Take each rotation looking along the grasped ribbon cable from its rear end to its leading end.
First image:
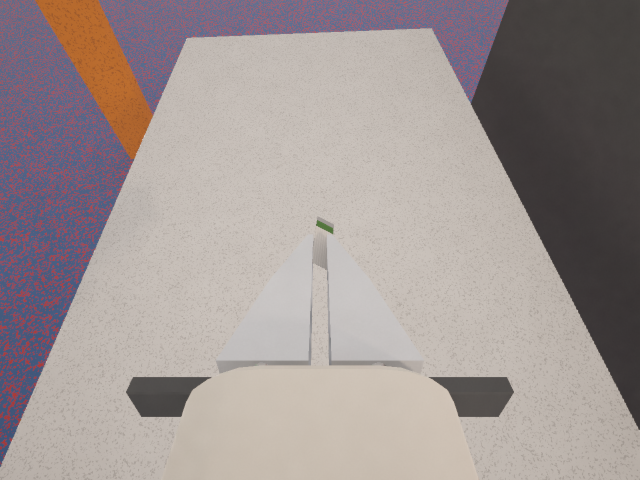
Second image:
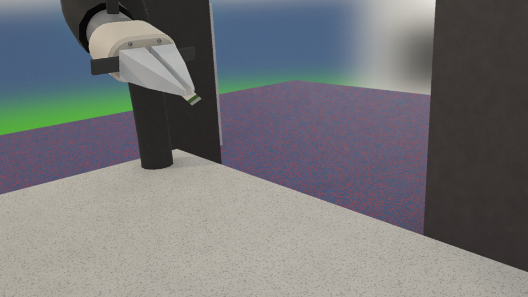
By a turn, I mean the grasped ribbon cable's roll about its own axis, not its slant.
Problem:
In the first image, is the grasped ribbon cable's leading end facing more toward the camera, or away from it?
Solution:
away

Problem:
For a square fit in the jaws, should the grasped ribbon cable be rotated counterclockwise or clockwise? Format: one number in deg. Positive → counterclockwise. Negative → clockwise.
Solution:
30

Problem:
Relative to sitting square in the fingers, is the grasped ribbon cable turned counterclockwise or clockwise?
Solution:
clockwise
